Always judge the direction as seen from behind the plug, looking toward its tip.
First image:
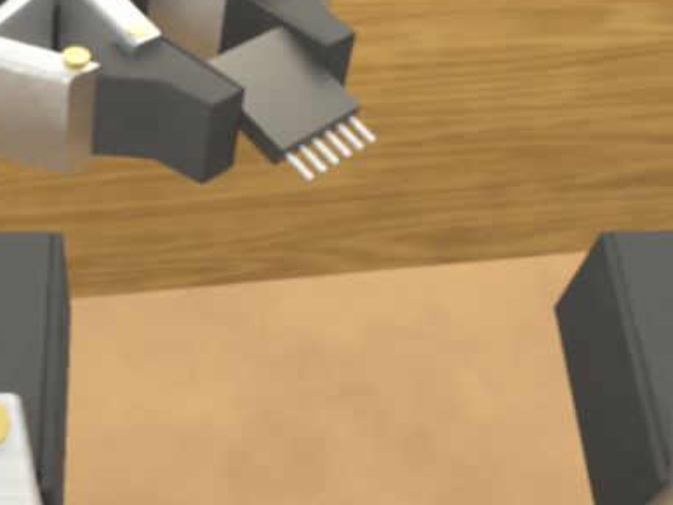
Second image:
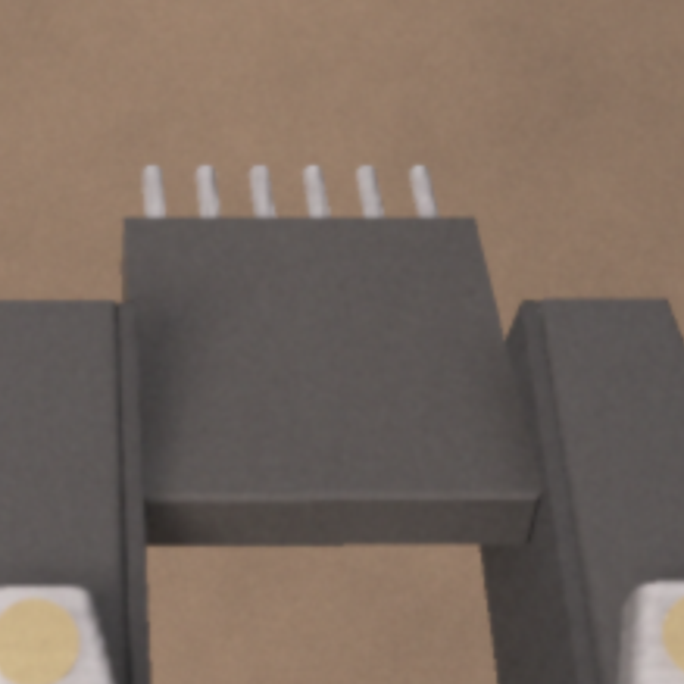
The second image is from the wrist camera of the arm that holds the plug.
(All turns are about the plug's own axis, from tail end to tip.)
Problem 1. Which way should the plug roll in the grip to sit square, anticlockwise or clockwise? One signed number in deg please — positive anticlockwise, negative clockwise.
0
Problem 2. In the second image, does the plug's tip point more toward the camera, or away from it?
away
